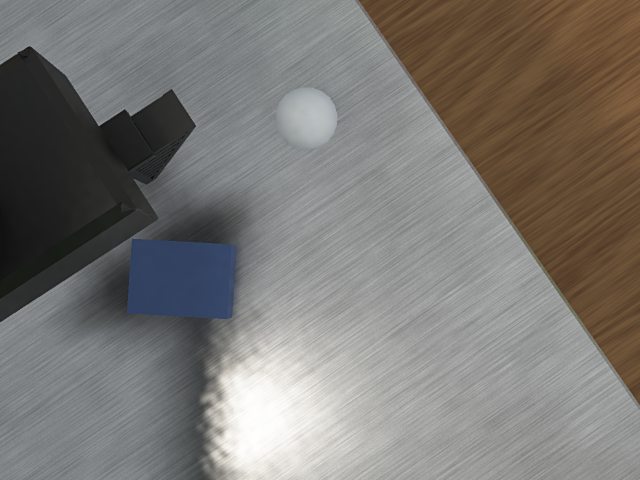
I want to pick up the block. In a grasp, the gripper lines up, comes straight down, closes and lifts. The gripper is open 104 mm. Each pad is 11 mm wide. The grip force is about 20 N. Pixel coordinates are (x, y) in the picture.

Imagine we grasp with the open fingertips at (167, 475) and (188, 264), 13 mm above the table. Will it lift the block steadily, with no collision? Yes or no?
No
